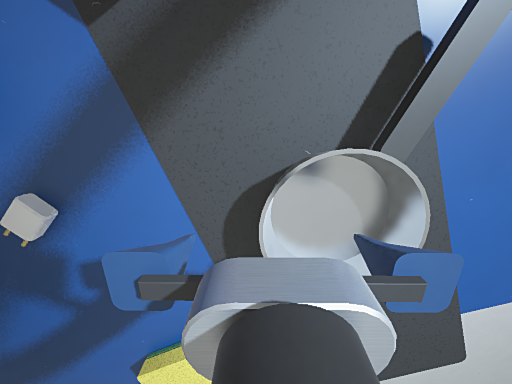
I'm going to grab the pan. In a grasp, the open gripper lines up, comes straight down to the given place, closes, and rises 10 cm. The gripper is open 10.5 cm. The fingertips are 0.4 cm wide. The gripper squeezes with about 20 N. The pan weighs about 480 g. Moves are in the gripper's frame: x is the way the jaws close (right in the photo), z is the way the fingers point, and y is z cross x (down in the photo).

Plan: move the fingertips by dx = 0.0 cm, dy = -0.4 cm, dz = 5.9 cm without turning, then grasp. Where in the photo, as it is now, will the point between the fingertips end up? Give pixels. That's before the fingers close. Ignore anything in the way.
[270, 198]

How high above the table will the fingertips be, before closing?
2.4 cm

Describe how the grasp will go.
It swings in the fingers, since they grip too far from its center of mass.

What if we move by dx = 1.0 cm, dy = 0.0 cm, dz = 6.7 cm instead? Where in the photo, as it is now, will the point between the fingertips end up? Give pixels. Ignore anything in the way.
[280, 199]

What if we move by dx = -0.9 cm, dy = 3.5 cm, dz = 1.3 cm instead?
[260, 267]

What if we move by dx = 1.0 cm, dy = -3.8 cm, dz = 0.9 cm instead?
[290, 176]
